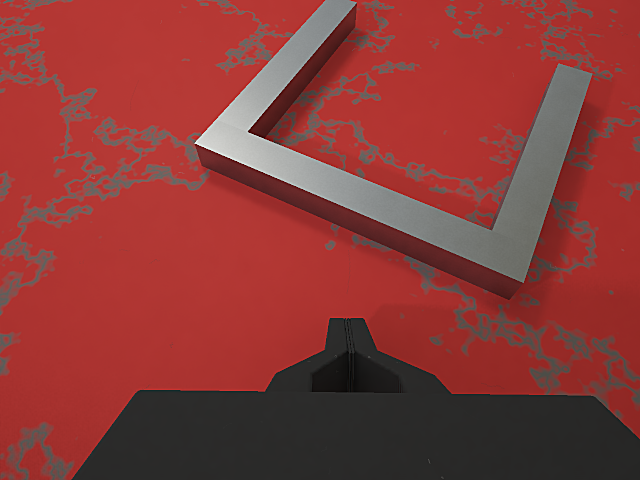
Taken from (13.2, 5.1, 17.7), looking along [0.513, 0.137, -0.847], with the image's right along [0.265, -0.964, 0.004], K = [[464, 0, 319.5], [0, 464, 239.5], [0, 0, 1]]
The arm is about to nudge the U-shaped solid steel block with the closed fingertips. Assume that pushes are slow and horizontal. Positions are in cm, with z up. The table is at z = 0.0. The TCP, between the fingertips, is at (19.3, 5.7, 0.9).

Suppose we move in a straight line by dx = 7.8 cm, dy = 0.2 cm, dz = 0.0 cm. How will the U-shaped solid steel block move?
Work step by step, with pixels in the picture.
The push goes from (346, 339) to (380, 183).
In the picture, it goes mostly up.
The center of mass is at (388, 141).
The push's line passes through the center of mass.
Pushing up, through the center of mass, slides it with almost no turn.
Answer: It slides along with almost no turn.

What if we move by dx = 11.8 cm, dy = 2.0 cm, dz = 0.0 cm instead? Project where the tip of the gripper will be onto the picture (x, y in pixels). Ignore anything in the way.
(361, 117)

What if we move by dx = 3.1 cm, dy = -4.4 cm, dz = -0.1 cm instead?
(469, 296)

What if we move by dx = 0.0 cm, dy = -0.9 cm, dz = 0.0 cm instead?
(370, 346)

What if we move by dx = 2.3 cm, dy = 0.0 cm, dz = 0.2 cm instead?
(360, 285)
